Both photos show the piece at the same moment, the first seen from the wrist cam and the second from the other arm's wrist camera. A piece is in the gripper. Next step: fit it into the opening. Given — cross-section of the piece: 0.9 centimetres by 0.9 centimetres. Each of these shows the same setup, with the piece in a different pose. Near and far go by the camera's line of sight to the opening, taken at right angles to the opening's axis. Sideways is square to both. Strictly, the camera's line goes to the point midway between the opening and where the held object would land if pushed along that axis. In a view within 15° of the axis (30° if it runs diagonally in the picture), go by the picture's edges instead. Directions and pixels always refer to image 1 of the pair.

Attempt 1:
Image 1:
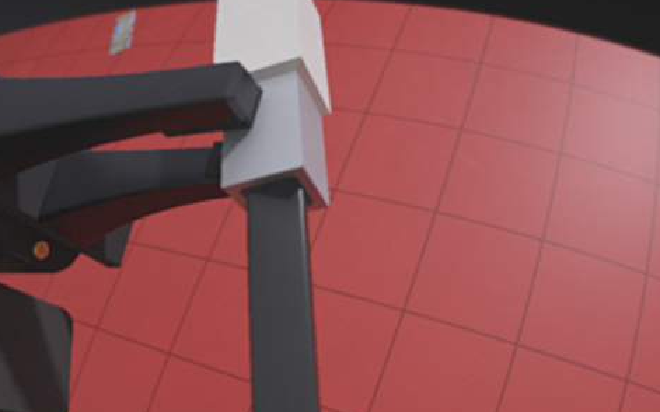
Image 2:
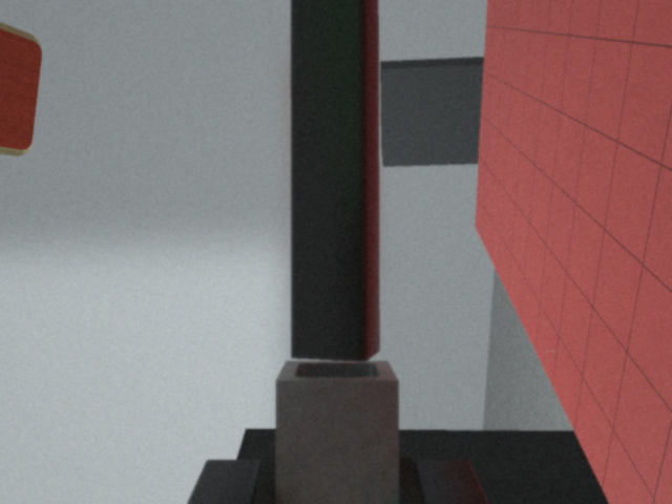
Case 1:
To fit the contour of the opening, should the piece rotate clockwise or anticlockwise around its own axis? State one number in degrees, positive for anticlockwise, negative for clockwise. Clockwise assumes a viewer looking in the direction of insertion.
15

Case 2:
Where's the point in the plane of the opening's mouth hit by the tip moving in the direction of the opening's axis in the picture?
(277, 197)

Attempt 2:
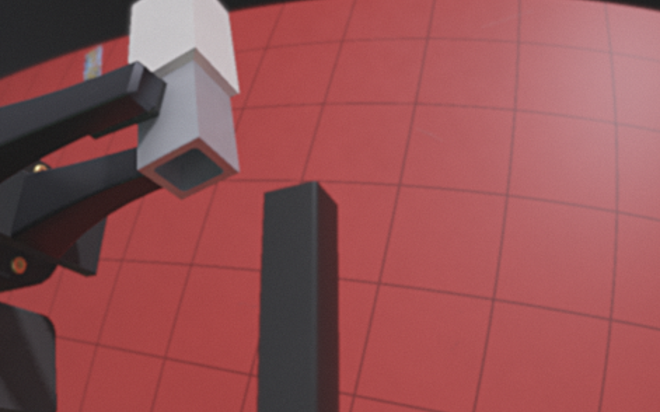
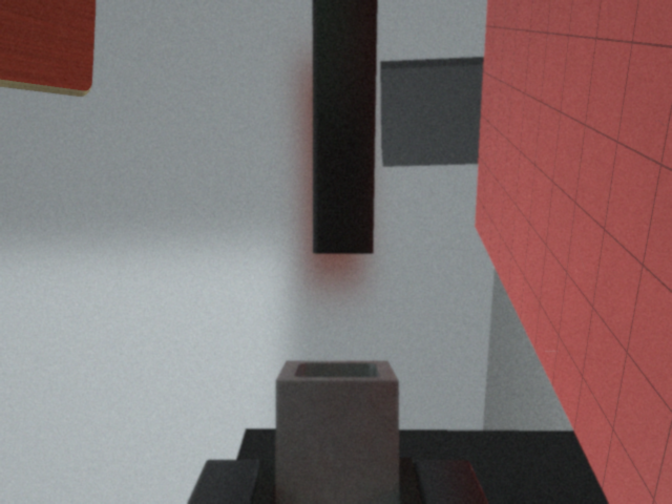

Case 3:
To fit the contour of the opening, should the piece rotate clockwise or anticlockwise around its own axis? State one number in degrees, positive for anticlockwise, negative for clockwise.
-1

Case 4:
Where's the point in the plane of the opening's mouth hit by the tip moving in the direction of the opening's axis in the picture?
(287, 128)

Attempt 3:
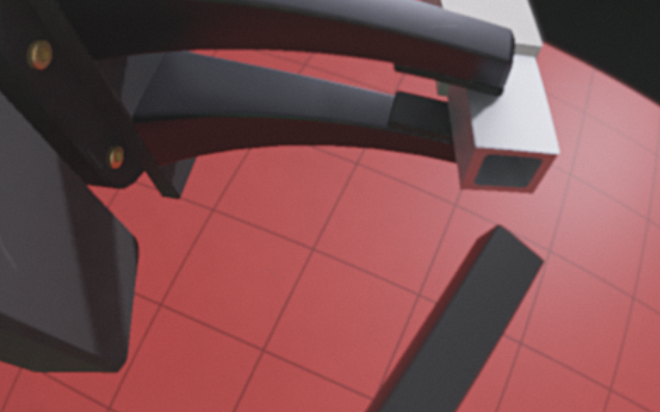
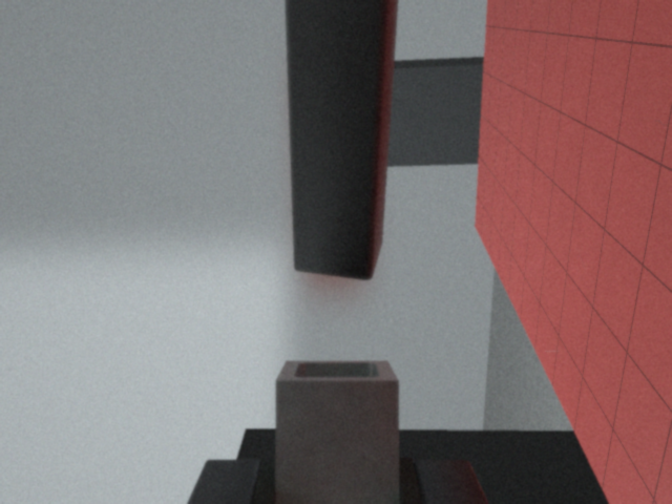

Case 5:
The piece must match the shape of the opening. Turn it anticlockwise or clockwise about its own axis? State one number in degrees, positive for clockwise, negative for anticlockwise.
-12

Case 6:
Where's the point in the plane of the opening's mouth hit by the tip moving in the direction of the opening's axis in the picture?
(498, 172)
